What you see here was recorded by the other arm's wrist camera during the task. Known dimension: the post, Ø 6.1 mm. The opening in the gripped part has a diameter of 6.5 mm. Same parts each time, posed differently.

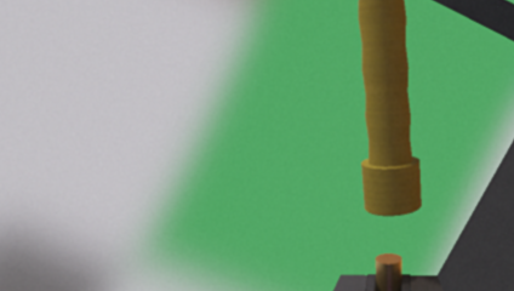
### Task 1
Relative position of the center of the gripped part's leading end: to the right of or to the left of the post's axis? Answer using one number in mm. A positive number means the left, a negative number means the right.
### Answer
-1.0

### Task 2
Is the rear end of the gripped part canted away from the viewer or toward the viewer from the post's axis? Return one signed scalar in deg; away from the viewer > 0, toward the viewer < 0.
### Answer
0

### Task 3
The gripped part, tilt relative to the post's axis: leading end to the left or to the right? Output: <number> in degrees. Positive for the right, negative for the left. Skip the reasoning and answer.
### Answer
3

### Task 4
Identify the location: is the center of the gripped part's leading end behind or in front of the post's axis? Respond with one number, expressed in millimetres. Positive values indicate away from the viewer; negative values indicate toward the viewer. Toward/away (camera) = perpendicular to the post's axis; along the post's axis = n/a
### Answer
1.6
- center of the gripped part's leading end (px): (393, 207)
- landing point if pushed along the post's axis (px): (393, 255)
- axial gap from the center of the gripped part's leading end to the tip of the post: 11.8 mm

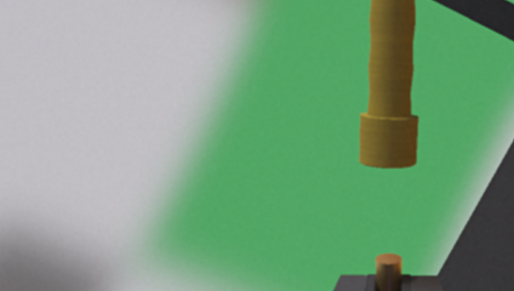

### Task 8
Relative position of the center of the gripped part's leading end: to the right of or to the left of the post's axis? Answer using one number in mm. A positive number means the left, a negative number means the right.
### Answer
0.1

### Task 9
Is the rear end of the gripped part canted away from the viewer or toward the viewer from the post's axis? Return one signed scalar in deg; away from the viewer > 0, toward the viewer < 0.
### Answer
3

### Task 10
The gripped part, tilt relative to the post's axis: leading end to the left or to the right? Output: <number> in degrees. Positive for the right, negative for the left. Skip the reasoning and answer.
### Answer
-2

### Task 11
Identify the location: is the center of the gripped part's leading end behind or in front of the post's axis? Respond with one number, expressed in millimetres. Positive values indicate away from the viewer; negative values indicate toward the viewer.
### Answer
4.4
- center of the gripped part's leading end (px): (387, 162)
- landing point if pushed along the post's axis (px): (388, 251)
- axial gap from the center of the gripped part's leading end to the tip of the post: 21.4 mm

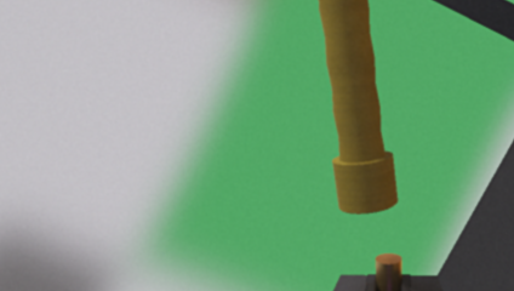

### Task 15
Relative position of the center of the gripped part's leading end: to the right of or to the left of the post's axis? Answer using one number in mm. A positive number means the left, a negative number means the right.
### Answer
4.3

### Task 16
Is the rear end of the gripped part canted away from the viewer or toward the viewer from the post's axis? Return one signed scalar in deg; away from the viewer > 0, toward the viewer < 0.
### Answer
1

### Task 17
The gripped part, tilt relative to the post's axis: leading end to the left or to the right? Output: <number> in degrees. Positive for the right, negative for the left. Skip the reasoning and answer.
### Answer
6

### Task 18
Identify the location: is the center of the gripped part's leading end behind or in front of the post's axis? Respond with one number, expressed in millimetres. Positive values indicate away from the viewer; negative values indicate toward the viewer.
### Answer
-2.9
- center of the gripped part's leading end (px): (368, 205)
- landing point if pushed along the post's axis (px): (369, 263)
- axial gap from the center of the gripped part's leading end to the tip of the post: 13.9 mm

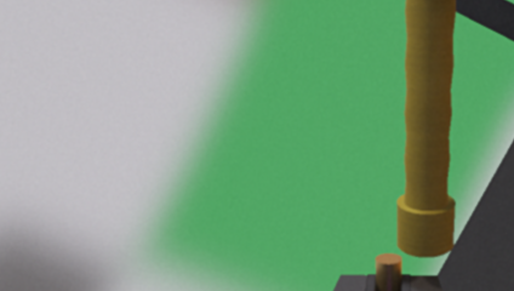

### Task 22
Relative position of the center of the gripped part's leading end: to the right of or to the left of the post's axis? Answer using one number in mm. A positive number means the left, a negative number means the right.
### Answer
-8.3

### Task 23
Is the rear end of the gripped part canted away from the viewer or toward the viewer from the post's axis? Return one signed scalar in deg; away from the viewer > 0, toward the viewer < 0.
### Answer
-6

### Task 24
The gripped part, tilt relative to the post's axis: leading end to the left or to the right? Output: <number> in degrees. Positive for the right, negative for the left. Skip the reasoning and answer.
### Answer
0

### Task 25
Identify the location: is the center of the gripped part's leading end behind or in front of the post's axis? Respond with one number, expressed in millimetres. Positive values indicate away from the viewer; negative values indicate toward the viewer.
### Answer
0.0
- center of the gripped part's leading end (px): (425, 244)
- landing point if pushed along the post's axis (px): (425, 258)
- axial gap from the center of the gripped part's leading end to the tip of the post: 3.5 mm

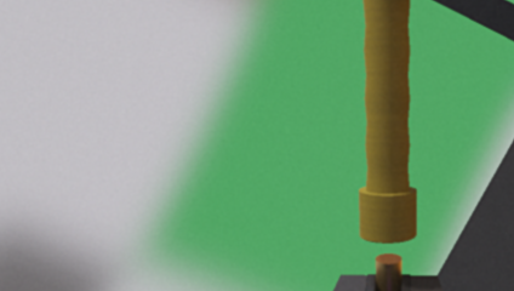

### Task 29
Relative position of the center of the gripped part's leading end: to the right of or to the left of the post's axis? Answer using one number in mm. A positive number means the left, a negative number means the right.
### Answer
0.1

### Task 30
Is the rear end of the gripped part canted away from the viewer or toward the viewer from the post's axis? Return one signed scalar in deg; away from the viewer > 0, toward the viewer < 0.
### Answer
6

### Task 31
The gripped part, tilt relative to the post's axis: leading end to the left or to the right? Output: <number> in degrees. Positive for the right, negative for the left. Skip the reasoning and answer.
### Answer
0

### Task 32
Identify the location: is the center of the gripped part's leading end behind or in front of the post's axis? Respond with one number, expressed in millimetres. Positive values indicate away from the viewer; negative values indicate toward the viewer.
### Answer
0.0
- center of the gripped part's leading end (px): (388, 235)
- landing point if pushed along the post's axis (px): (388, 258)
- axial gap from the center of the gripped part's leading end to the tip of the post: 5.6 mm
